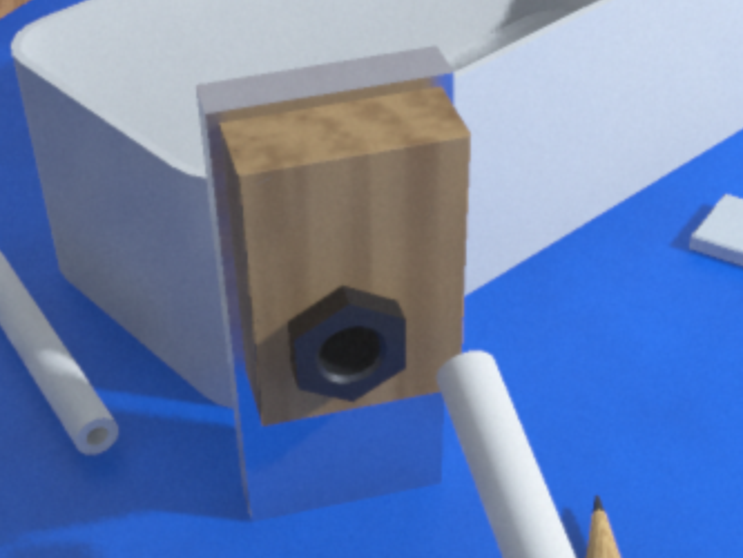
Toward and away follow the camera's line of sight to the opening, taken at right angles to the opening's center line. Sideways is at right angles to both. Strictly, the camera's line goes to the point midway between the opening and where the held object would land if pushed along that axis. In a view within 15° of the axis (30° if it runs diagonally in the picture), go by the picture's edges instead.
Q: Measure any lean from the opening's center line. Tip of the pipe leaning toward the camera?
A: Yes
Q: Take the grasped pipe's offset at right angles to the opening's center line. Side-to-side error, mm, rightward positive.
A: 18.5 mm
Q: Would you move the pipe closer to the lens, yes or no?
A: Yes
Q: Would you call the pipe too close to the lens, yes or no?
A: No
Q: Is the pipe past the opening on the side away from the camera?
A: Yes
